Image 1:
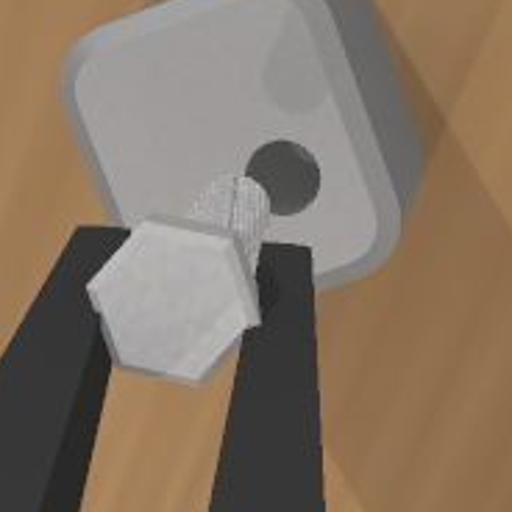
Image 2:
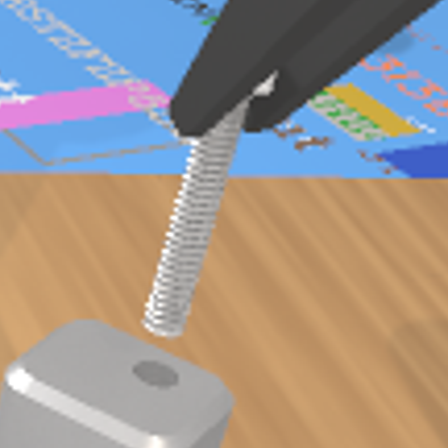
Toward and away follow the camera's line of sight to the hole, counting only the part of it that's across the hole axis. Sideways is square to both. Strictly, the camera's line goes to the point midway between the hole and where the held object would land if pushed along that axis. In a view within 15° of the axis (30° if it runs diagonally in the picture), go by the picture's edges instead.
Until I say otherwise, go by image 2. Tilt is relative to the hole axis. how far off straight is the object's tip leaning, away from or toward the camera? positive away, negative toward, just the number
-6°
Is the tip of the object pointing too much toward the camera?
Yes
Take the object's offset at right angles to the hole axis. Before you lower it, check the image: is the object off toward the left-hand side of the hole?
Yes
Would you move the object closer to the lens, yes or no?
No
